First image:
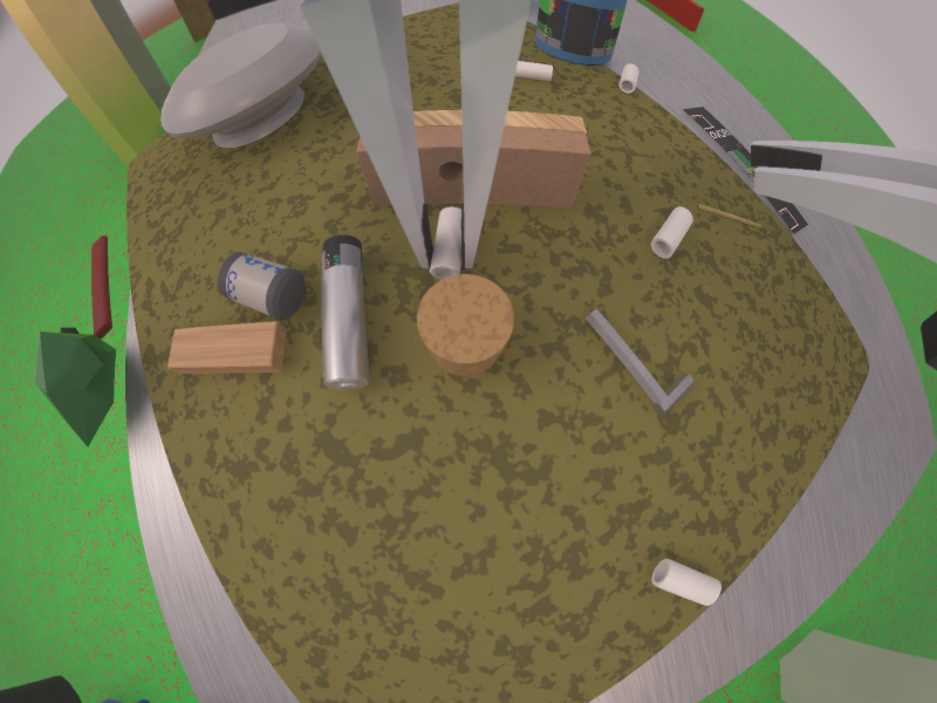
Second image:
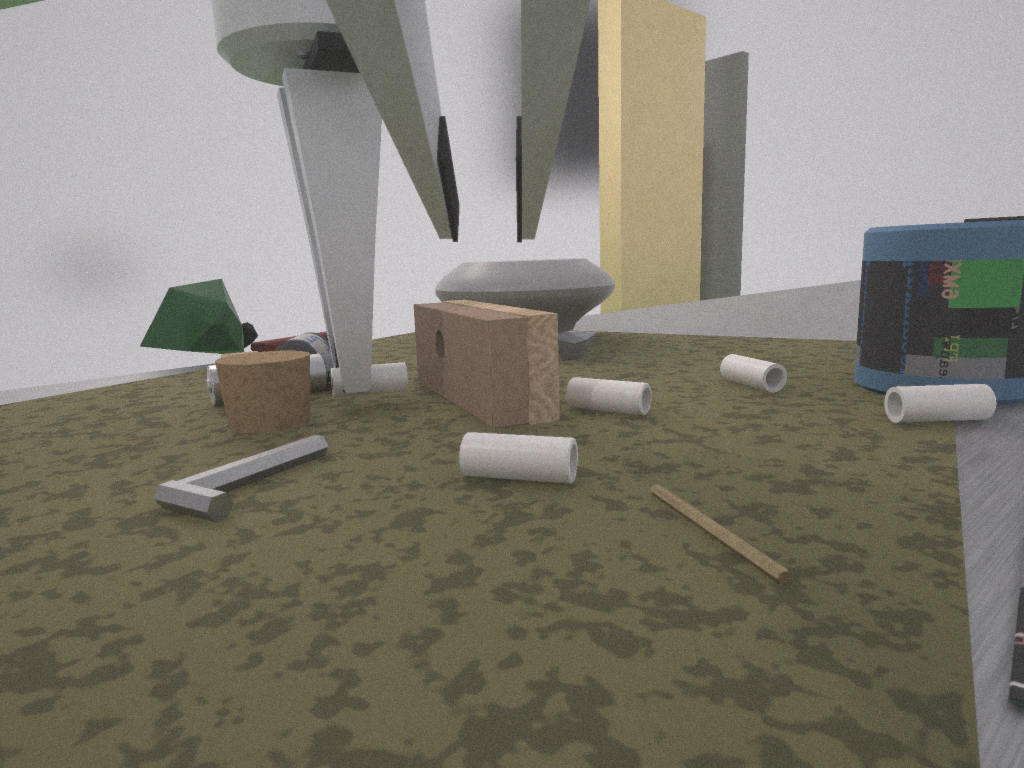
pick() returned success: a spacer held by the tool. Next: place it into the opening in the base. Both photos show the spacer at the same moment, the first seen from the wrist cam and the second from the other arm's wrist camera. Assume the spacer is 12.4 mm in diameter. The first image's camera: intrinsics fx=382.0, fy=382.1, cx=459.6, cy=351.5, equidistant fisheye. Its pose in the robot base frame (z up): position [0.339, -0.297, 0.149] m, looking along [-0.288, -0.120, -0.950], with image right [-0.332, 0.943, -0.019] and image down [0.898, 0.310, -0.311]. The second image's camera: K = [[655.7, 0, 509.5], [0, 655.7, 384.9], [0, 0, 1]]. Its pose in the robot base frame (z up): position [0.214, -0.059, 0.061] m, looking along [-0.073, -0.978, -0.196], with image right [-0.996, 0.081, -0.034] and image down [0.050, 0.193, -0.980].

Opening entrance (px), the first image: (452, 171)
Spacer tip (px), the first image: (453, 215)
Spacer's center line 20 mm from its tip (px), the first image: (447, 252)
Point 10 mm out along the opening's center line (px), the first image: (452, 187)
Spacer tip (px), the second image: (405, 376)
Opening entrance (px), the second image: (439, 344)
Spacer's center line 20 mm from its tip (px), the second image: (358, 380)
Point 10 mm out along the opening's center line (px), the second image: (417, 346)
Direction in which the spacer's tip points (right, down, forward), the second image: [0.95, -0.09, 0.29]
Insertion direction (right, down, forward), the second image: [0.92, -0.11, 0.38]
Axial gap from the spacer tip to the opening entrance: 16.1 mm
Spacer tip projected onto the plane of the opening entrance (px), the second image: (441, 372)
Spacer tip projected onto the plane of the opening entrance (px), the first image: (454, 189)

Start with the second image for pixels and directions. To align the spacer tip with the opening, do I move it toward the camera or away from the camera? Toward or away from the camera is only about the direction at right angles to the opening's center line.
Toward

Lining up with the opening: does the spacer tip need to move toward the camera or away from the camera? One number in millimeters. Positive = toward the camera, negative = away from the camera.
1.7

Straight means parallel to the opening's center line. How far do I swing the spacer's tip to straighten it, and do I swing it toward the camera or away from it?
5°, away from the camera

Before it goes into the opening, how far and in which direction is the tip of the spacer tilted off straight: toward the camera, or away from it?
5° toward the camera

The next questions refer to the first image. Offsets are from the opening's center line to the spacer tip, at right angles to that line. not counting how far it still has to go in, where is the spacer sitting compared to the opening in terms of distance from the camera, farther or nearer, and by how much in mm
farther, 12.3 mm
